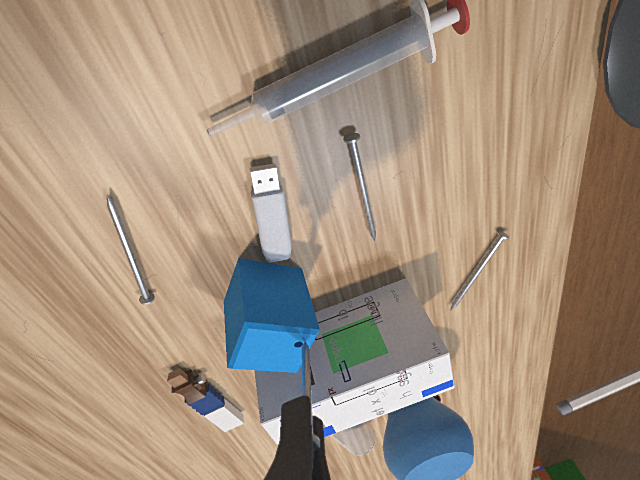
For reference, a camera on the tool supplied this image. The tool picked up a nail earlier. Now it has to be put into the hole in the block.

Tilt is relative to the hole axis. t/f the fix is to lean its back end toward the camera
false
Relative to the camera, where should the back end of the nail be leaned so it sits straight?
Away from the camera
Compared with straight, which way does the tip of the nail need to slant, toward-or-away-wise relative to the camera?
Toward the camera
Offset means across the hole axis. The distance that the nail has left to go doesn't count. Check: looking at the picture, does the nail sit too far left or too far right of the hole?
Too far right
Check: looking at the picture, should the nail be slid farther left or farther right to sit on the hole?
Farther left
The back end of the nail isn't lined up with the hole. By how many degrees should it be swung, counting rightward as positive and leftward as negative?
+7°
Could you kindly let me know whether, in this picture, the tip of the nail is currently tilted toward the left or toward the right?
The tip is tilted toward the right.
